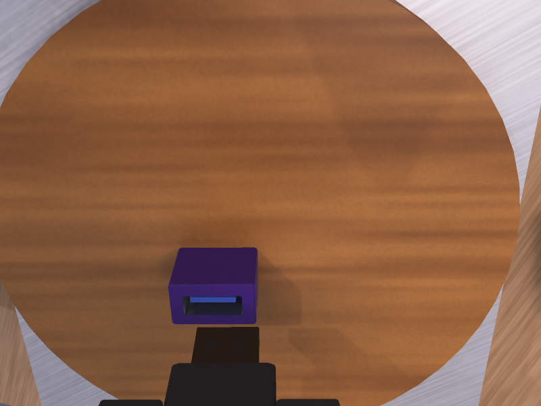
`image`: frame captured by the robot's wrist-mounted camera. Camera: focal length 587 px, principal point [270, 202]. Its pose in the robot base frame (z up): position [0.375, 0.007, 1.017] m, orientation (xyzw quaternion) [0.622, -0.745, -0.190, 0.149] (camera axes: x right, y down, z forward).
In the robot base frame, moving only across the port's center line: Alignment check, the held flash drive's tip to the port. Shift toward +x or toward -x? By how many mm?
+x, 0.1 mm

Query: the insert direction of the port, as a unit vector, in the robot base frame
[0.00, 0.00, -1.00]

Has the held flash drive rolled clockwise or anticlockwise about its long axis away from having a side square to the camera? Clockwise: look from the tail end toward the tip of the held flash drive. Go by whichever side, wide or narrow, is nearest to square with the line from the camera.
Anticlockwise

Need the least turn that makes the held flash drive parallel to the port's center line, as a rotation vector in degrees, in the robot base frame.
[-1, -1, 0]

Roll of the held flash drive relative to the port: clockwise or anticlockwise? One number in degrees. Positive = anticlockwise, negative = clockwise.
-0.9

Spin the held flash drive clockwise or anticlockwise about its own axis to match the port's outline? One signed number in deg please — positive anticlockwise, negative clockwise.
0.9

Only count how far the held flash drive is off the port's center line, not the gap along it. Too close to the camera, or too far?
Too close.

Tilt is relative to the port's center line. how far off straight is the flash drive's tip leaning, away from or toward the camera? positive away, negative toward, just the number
+1.9°

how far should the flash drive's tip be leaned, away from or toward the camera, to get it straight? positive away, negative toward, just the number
-1.9°
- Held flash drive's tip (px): [228, 335]
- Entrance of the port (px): [212, 305]
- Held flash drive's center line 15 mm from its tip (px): [223, 391]
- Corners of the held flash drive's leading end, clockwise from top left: [196, 326], [259, 326], [259, 344], [198, 344]
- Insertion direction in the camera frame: [0.01, -0.47, 0.88]
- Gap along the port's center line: 10.0 mm
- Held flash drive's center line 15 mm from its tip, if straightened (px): [221, 393]
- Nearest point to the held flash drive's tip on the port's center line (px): [207, 337]
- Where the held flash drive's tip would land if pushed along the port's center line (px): [232, 303]
